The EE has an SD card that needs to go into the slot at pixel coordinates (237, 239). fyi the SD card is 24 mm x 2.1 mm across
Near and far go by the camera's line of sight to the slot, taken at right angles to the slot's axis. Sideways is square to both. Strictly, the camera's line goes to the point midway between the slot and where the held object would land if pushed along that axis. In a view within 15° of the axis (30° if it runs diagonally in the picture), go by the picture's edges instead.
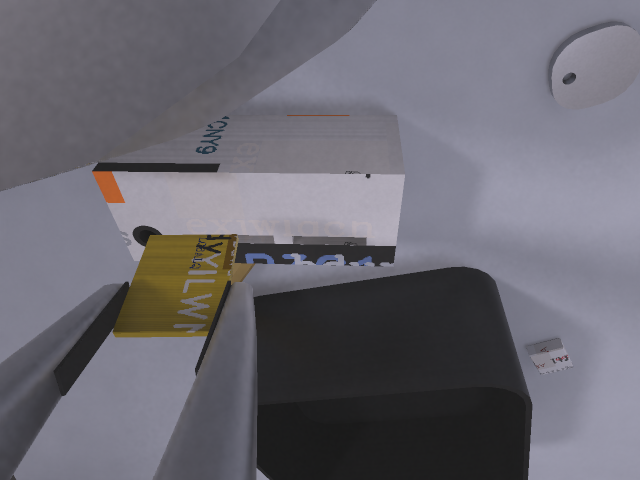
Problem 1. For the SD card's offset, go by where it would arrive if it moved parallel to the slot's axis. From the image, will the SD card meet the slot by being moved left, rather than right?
No

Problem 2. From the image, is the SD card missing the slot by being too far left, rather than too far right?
Yes

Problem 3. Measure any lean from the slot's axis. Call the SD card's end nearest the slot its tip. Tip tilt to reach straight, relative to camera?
2° toward the camera.

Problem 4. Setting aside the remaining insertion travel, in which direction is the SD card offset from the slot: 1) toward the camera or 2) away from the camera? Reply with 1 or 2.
1

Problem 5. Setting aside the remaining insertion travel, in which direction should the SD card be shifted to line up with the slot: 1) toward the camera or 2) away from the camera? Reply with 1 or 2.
2

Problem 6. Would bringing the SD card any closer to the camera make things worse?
Yes

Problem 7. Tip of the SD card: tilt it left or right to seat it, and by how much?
Right by 4°
